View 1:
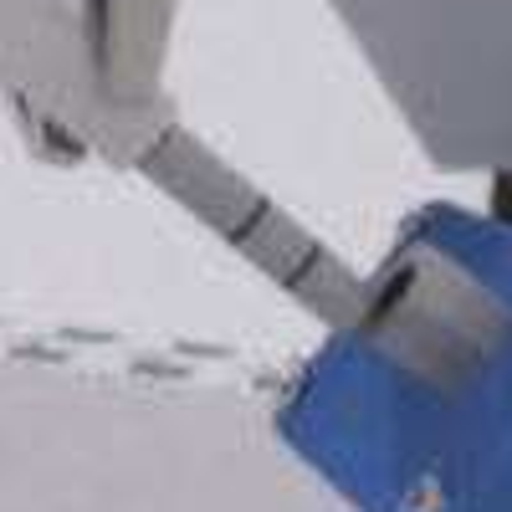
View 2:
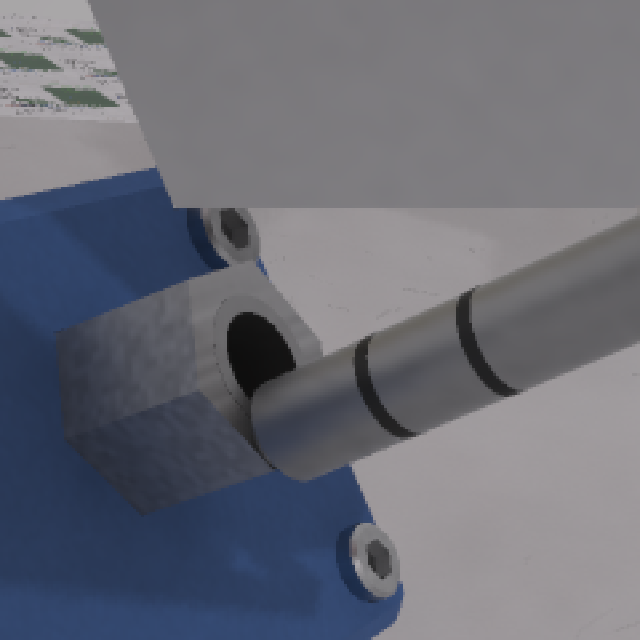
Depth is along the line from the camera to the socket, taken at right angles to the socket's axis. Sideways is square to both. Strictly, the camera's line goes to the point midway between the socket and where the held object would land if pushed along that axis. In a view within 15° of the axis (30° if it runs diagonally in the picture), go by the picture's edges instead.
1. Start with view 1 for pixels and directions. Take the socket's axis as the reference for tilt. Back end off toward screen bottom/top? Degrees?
Toward screen top, 3°
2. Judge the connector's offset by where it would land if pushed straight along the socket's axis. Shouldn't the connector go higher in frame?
Yes
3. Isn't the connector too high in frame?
No
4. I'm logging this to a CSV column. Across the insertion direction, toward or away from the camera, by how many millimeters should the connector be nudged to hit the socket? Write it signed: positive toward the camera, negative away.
2.0
